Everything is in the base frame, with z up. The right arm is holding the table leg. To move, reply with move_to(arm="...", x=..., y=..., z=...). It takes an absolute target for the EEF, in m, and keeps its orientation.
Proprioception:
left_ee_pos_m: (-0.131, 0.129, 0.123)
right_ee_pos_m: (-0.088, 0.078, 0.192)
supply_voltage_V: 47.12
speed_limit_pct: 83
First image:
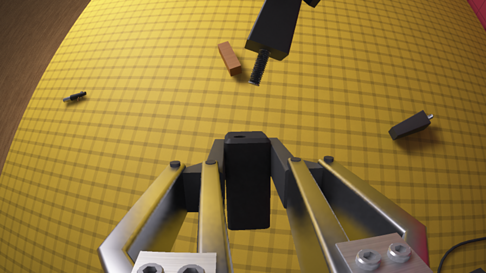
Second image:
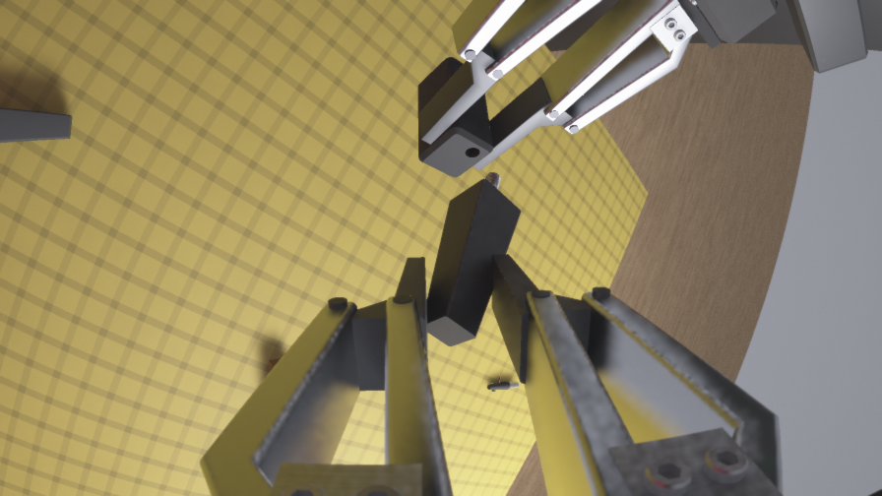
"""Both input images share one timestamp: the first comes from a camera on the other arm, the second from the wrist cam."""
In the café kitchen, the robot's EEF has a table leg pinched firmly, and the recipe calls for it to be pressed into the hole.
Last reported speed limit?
83%

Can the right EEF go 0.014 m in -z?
move_to(arm="right", x=-0.088, y=0.078, z=0.178)
